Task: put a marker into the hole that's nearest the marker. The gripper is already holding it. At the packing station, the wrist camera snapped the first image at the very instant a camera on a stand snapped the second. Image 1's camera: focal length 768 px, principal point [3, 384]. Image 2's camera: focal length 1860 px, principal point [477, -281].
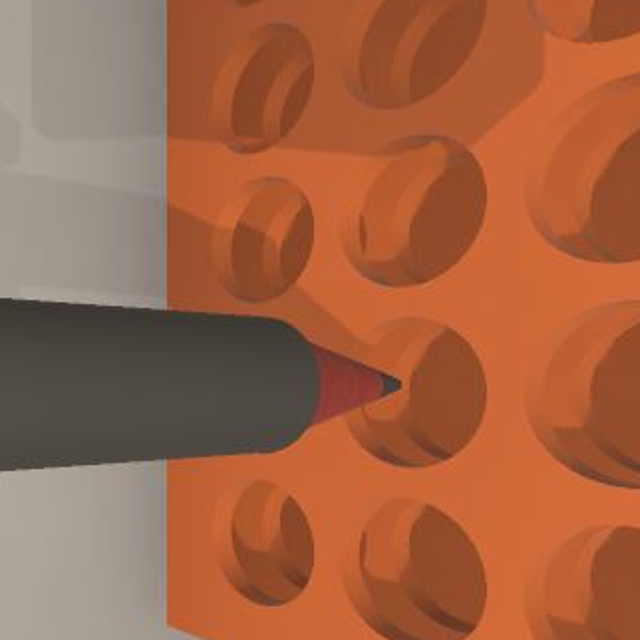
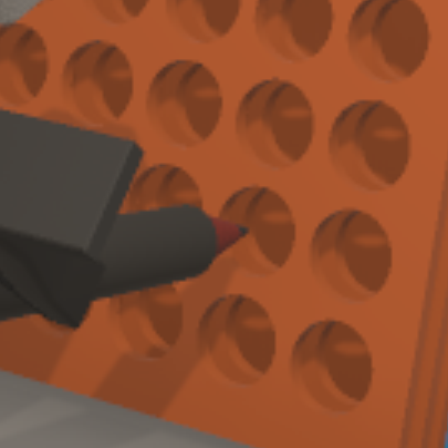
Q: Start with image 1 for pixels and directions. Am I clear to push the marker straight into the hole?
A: Yes. It's lined up and straight, so guide it straight in.
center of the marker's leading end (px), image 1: [396, 384]
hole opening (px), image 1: [406, 392]
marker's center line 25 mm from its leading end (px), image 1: [297, 384]
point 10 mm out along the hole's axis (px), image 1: [371, 392]
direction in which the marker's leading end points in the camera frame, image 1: [0.85, 0.00, 0.53]
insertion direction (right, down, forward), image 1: [0.85, 0.00, 0.53]
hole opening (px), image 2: [255, 231]
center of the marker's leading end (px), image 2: [245, 230]
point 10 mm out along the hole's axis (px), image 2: [238, 235]
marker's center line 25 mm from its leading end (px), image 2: [200, 239]
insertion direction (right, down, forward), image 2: [0.36, 0.16, 0.92]
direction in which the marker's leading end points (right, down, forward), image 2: [0.36, 0.16, 0.92]
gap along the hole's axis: 4 mm
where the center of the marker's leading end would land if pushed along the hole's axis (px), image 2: [251, 229]
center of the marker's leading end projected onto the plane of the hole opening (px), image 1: [409, 384]
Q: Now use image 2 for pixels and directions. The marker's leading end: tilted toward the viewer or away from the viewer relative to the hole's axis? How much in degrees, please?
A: 0°
